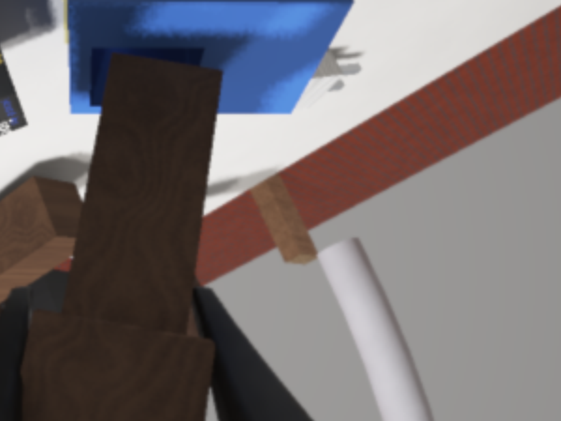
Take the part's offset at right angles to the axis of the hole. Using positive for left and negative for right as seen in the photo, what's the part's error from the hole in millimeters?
-5.0 mm
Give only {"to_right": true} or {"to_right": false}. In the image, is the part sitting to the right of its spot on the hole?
{"to_right": true}
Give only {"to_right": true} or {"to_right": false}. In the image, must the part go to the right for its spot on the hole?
{"to_right": false}
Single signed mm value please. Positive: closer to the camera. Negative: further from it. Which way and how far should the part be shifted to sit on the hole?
-2.9
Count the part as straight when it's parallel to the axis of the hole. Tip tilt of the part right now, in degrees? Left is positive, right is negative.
-10°
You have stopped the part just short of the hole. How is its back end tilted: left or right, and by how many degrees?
Left, 10°
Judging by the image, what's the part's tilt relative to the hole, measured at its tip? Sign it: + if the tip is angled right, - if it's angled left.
10°
